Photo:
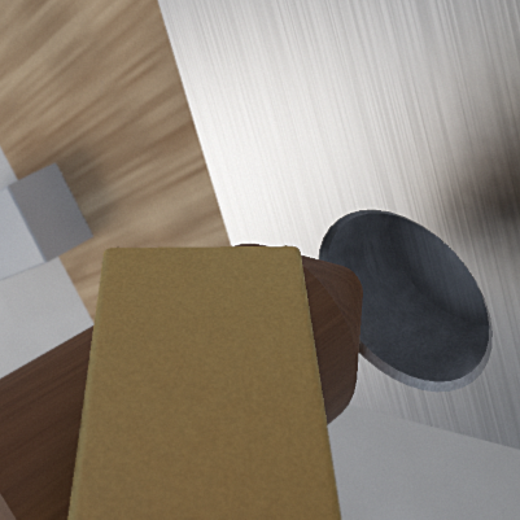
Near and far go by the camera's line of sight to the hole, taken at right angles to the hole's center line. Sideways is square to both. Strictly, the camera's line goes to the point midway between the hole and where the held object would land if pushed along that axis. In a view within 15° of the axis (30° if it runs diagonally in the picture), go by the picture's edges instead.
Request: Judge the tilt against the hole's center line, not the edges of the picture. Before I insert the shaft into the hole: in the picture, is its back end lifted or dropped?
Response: Lifted
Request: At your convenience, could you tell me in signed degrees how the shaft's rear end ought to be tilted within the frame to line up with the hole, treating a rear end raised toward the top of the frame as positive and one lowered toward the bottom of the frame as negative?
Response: -2°
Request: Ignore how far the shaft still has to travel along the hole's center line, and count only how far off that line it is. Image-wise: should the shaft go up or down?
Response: Down
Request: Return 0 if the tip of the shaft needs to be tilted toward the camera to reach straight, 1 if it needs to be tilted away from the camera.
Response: 0
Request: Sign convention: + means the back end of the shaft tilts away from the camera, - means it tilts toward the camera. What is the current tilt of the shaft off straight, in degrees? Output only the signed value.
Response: -4
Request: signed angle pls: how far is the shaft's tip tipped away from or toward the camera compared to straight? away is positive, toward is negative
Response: +4°
